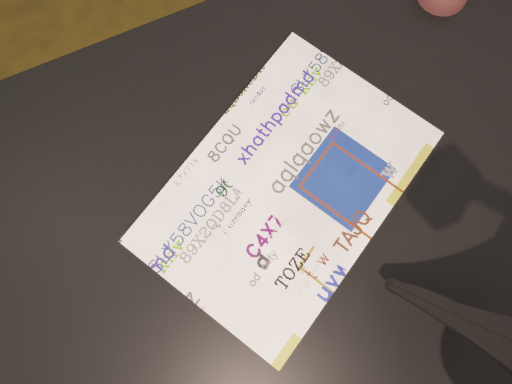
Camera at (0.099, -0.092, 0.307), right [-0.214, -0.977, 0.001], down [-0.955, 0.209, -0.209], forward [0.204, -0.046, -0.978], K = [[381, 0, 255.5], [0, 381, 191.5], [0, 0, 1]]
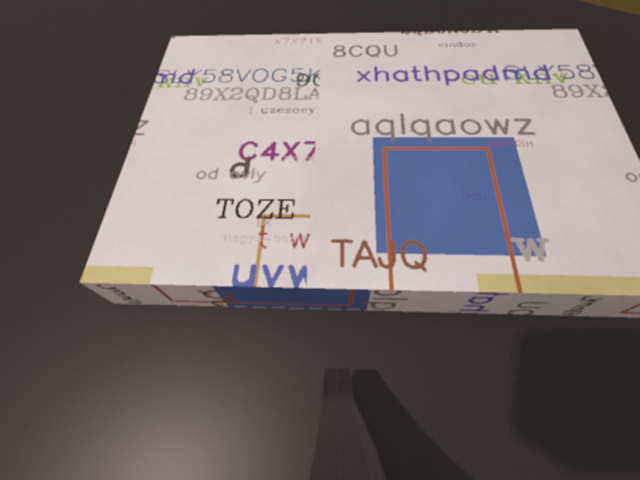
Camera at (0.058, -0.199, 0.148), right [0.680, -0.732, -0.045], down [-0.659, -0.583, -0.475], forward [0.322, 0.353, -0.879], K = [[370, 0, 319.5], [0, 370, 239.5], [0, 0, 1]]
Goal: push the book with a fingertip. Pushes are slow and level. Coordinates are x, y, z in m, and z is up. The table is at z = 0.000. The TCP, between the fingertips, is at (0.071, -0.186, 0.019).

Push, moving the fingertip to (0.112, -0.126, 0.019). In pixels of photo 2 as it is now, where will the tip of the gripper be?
(294, 201)

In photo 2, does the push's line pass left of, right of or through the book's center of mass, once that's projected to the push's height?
Left of it

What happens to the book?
It slides, and turns clockwise by about 15° (seen from above).

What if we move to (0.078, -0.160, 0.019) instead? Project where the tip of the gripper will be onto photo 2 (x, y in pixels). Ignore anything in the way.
(295, 311)

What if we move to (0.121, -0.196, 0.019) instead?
(448, 291)
